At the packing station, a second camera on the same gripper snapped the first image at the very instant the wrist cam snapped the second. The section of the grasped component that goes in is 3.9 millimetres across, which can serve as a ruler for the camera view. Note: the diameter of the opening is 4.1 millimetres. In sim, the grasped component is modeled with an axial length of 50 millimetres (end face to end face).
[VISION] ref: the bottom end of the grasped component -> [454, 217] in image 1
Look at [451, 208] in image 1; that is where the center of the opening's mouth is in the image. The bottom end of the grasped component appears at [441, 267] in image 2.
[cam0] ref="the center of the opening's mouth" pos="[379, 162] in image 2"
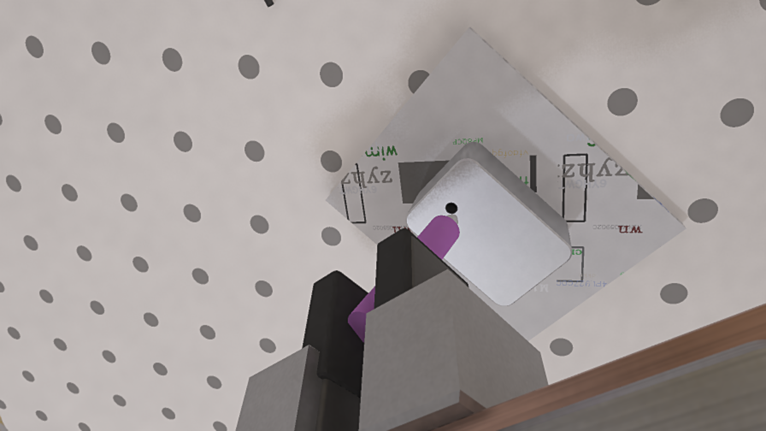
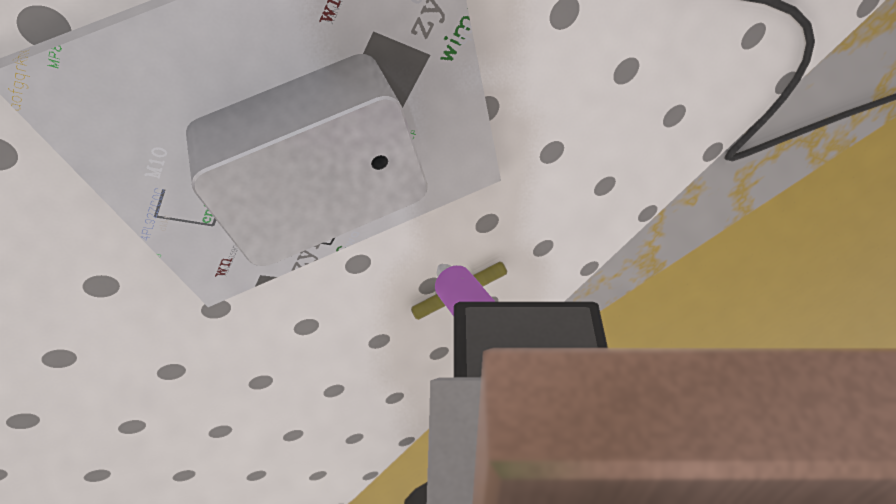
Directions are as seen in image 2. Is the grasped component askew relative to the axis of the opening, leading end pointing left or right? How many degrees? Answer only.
left, 7.2 deg
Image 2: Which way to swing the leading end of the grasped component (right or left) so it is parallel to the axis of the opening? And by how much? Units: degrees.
right, 7.2 deg
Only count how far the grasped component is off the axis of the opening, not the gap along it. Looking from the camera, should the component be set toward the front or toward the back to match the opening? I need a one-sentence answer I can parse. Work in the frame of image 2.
It should be set toward the front.
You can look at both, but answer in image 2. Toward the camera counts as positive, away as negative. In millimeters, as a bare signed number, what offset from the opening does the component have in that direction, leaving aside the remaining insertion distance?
-11
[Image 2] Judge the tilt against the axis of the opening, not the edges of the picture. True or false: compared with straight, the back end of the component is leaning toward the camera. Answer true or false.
true
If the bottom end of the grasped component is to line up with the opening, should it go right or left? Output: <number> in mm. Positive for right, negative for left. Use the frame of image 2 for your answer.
-2
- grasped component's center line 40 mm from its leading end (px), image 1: [387, 301]
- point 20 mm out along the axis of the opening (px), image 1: [442, 232]
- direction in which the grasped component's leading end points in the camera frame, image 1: [0.48, -0.47, 0.74]
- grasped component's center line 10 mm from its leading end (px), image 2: [458, 289]
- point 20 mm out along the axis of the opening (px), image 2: [404, 214]
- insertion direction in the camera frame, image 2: [-0.36, -0.68, 0.64]
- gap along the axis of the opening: 30 mm
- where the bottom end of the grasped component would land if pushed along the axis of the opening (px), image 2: [402, 187]
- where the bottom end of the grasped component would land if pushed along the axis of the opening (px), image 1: [466, 181]
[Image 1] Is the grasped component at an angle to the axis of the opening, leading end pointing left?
no
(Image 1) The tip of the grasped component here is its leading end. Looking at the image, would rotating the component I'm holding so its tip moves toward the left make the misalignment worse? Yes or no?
No
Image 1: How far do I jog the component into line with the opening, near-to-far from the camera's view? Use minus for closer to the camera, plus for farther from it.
+11 mm
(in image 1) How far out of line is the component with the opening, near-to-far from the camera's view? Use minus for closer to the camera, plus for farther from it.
-11 mm
